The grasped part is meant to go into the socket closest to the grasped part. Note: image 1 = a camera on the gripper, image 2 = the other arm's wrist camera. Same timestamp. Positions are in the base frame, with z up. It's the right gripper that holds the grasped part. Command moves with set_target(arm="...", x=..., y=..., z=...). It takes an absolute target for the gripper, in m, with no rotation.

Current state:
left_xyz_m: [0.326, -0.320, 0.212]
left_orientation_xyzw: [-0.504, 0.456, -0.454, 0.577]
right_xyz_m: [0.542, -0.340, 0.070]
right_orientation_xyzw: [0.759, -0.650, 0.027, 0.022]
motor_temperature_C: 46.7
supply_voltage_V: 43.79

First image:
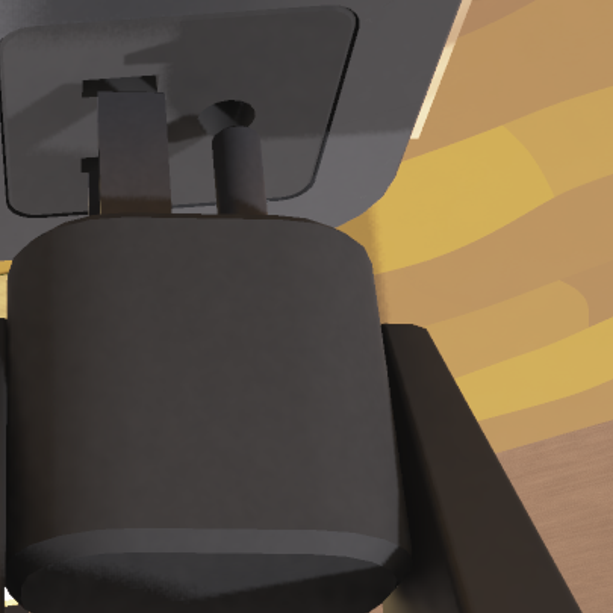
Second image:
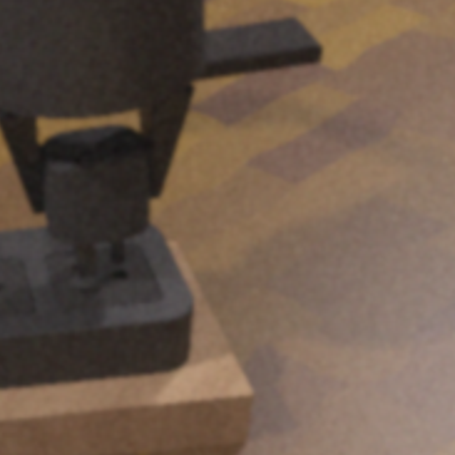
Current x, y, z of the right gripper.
[0.542, -0.340, 0.070]
